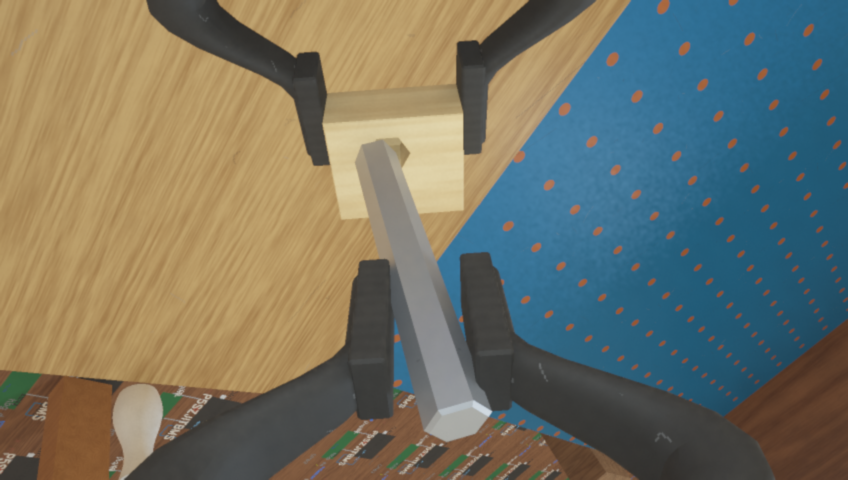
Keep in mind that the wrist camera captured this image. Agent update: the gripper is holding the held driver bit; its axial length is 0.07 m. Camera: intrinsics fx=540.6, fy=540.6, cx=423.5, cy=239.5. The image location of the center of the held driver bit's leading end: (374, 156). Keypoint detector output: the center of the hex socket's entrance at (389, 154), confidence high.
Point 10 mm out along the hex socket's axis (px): (389, 178)
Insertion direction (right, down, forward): [-0.06, -0.65, 0.76]
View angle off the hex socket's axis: 32°
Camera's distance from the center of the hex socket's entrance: 13.1 cm
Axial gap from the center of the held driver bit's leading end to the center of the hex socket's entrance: 3 mm
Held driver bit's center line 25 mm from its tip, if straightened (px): (374, 223)
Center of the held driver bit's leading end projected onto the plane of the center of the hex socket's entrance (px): (375, 148)

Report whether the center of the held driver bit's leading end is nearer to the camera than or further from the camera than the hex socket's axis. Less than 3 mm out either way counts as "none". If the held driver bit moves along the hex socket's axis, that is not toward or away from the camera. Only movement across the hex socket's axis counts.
none

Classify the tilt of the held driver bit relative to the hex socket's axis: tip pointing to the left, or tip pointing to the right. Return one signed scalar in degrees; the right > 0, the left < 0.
-10

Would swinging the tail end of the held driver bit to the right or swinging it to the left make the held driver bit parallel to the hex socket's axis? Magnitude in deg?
10° left

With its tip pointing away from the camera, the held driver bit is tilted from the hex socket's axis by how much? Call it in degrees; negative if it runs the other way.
0

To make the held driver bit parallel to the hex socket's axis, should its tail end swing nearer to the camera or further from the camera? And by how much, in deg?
0°
